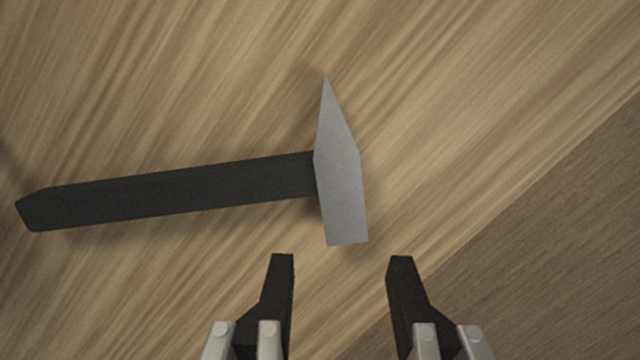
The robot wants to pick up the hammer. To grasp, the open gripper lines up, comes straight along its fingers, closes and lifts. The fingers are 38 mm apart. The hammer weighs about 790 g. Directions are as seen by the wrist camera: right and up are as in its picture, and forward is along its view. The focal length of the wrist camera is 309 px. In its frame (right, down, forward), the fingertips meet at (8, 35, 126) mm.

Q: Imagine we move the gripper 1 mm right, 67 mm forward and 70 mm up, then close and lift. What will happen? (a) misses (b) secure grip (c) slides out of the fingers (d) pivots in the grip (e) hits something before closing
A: a
